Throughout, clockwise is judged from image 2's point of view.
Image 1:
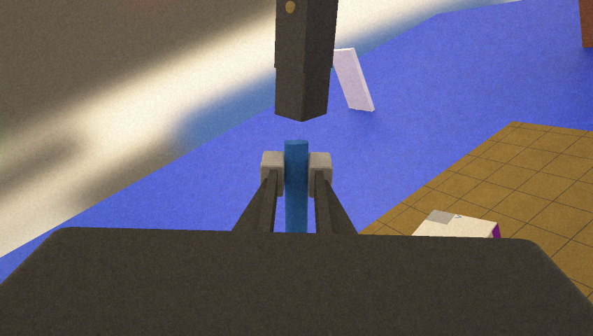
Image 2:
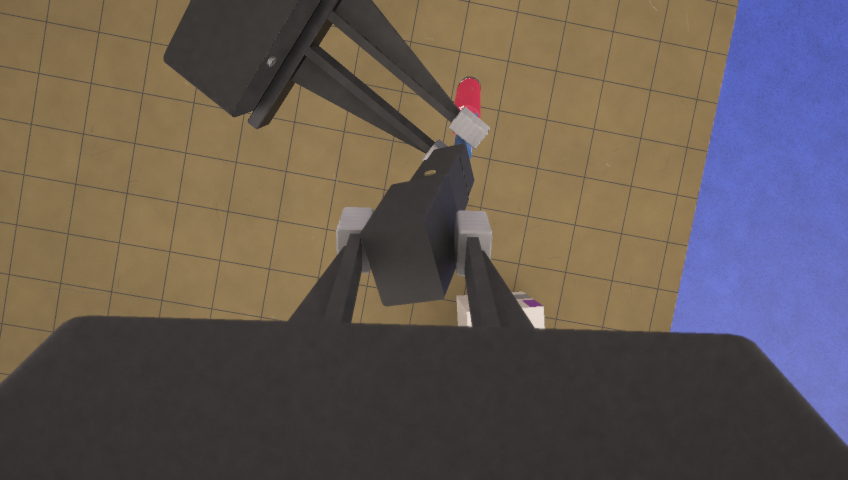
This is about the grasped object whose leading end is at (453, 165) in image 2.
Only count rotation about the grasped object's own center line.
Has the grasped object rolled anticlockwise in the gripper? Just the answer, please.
yes

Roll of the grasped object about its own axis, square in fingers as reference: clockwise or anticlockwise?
anticlockwise
